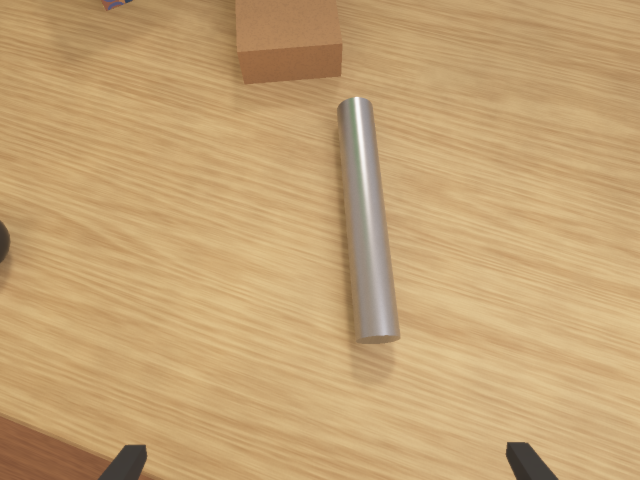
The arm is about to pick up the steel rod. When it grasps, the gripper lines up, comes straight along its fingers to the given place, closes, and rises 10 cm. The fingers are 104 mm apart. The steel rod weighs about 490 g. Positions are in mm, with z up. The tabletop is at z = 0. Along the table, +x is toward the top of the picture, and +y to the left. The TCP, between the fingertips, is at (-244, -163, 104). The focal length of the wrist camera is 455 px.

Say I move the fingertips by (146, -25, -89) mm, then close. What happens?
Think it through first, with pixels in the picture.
Open fingertips: (279, 176) and (454, 174)
Their height above the table: 14 mm
Way in: clear.
The fingers overlap it by 13 mm from their tips.
Width at the pads: 22 mm
Once gripped, the pads press on it about 5° from head-on.
Weight: about 490 g
Center of mass: (365, 211)
The pads can hold that.
Answer: It's held firmly, and lifts cleanly.

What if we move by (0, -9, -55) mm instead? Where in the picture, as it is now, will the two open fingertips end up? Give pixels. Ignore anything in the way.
(218, 446) and (479, 444)

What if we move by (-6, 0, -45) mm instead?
(187, 465) and (465, 464)

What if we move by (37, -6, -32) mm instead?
(206, 341) and (476, 339)

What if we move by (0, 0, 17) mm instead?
(122, 452) and (530, 449)

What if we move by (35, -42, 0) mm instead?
(293, 328) and (620, 325)

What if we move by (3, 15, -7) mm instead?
(106, 438) and (446, 436)
